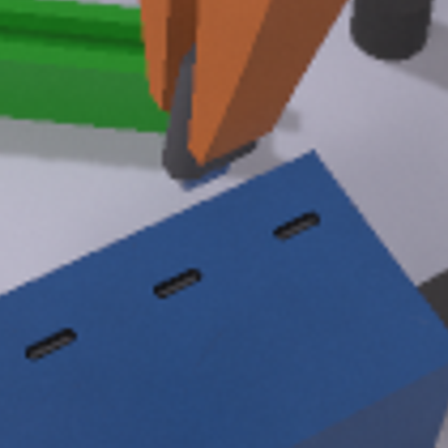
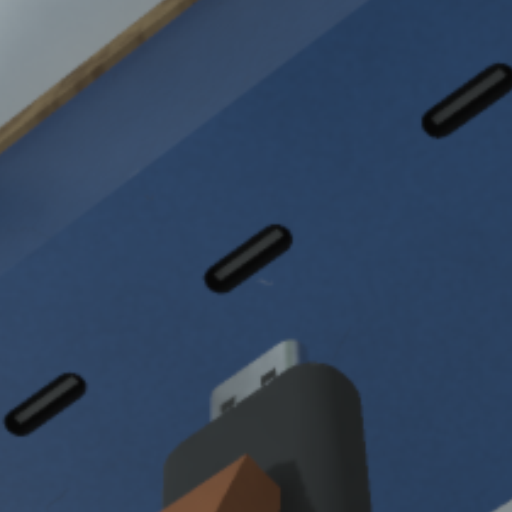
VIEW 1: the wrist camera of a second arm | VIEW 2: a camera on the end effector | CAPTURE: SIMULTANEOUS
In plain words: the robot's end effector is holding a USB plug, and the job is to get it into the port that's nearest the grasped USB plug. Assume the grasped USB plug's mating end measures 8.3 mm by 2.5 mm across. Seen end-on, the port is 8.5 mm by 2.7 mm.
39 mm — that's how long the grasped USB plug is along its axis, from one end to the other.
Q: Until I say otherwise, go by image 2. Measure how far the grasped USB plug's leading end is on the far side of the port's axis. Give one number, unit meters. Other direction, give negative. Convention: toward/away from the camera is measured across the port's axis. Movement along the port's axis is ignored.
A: -0.0035
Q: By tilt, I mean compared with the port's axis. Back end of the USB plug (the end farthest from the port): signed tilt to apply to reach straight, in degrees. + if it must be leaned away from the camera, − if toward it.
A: -4°
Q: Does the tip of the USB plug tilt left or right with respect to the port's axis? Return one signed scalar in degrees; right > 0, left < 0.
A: -3
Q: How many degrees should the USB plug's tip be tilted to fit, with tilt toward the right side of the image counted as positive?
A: 3°
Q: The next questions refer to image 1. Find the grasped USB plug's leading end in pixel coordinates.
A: (203, 176)
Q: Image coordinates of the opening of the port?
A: (177, 283)
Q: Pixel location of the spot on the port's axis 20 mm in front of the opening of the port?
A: (186, 210)
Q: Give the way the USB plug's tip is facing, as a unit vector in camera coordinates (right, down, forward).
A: [-0.15, 0.63, 0.76]
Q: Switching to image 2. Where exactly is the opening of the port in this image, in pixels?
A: (248, 259)
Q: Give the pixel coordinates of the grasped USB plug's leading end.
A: (258, 374)
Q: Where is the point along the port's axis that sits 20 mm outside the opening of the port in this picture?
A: (237, 384)
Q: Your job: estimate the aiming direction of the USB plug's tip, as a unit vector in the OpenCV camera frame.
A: [-0.04, -0.59, 0.81]
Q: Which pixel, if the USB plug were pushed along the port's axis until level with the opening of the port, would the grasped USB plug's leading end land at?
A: (269, 221)
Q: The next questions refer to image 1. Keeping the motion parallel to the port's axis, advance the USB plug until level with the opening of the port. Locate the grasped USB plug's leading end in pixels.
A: (191, 266)
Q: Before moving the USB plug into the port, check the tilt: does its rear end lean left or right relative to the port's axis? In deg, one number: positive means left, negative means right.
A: -3
